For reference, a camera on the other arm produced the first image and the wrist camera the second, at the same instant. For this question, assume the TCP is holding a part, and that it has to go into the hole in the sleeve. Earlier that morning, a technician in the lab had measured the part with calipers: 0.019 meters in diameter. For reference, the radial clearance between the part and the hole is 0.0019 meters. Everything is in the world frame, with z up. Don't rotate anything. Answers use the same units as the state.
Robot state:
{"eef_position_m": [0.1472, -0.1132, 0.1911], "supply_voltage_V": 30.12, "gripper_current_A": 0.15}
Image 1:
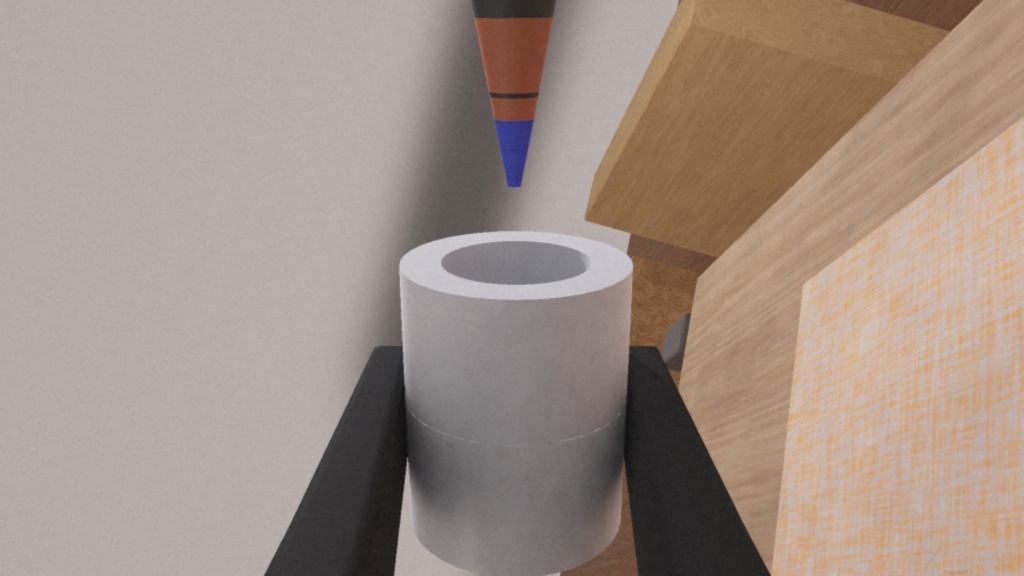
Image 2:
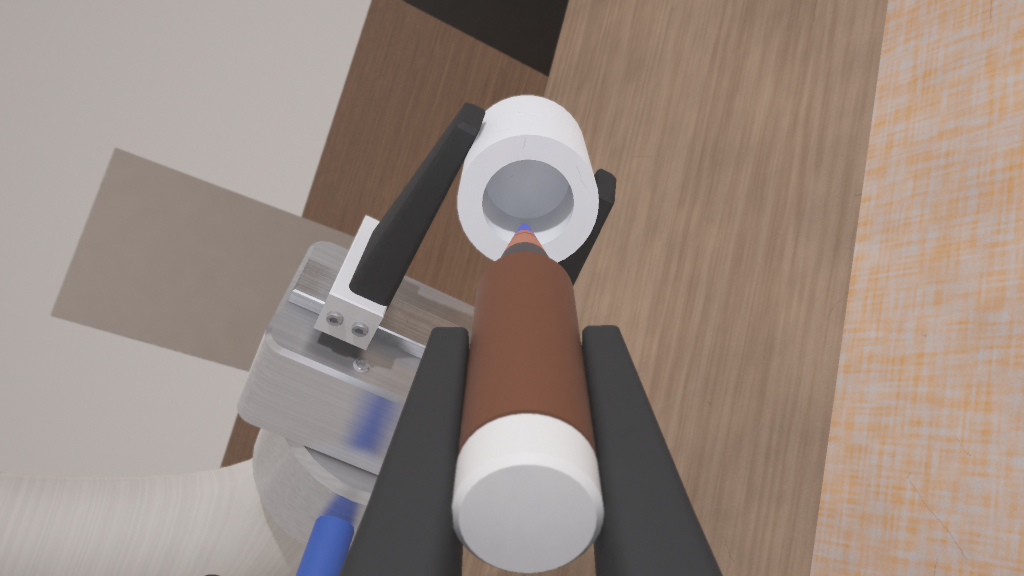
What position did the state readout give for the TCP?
[0.1472, -0.1132, 0.1911]
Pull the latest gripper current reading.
0.15 A
